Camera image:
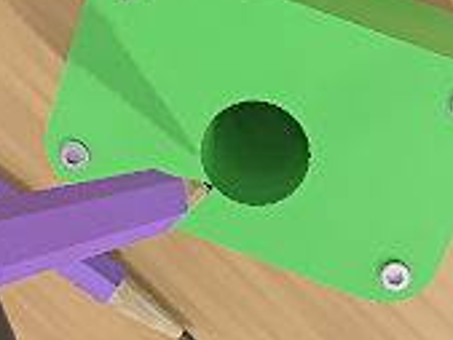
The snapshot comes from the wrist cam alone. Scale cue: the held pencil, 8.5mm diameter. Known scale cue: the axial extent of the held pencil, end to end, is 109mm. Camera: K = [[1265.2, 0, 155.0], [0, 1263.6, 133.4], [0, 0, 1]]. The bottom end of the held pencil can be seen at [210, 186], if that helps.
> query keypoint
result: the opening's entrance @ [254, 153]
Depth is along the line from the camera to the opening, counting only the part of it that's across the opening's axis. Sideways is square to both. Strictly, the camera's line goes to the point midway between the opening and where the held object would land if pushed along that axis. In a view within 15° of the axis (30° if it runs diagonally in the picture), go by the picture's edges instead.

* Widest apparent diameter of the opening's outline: 111 px
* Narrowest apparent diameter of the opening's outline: 104 px
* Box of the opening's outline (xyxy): [200, 100, 310, 206]
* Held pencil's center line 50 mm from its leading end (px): [53, 227]
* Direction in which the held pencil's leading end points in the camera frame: [0.38, -0.05, 0.92]
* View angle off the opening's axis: 18.0°
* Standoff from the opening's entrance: 5.5 mm
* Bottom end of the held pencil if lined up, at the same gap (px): [250, 165]
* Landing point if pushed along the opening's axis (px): [215, 175]
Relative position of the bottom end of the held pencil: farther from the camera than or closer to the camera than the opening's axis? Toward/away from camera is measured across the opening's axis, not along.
Farther
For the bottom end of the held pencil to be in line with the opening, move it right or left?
Right
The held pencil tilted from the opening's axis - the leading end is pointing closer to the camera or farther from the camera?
Farther
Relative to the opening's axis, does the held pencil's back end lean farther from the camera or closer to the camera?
Closer
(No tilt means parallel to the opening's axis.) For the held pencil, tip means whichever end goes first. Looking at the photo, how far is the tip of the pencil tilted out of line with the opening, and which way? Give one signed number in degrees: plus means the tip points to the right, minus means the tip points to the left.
15.6°
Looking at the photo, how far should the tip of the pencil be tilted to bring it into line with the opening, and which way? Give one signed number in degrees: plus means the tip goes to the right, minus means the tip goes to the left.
-15.6°
